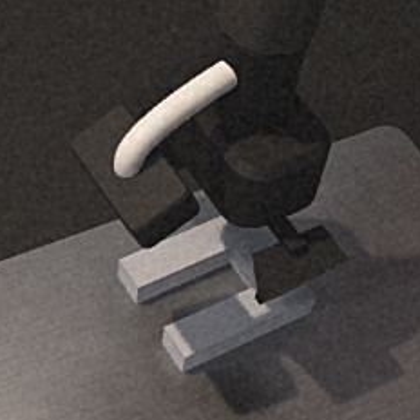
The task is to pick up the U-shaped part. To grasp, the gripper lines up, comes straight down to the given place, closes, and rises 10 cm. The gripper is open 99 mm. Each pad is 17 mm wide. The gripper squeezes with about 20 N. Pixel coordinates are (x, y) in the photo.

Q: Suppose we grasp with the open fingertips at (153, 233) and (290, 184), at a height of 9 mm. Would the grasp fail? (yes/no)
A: yes
